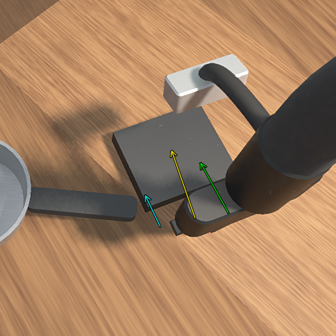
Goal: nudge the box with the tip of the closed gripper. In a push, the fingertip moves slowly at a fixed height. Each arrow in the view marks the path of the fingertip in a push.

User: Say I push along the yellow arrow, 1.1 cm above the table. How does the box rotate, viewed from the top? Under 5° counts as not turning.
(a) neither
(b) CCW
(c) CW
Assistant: a
